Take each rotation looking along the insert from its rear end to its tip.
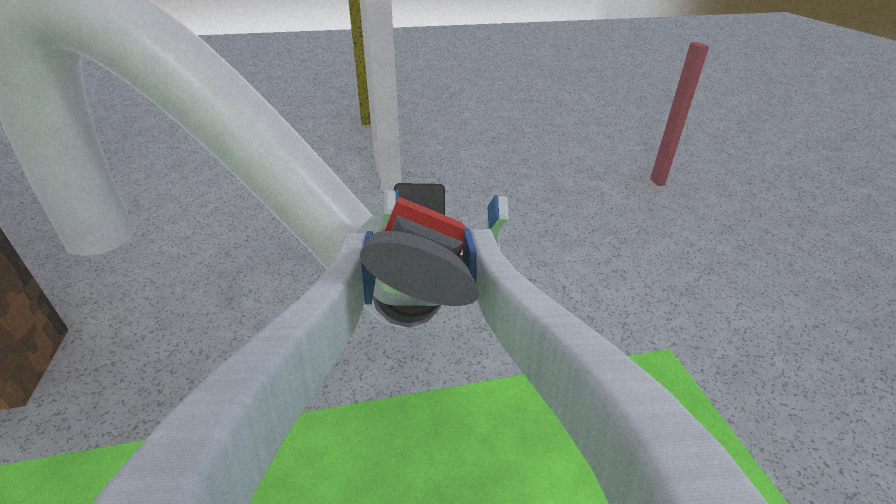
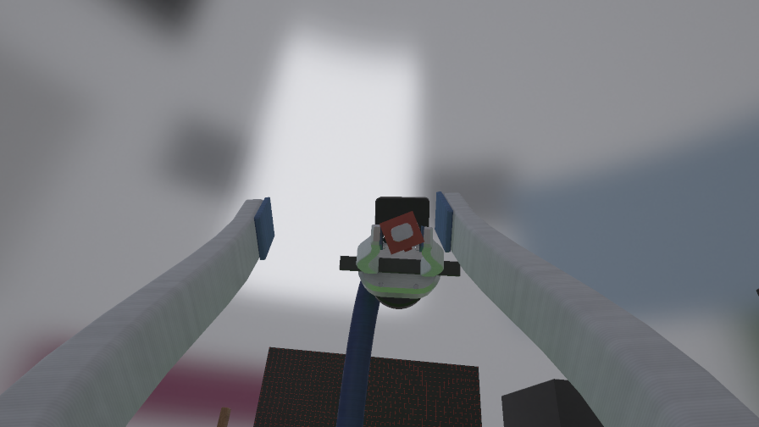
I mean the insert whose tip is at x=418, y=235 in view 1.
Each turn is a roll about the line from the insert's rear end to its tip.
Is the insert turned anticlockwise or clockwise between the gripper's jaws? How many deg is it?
24 degrees clockwise

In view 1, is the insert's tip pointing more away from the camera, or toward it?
away
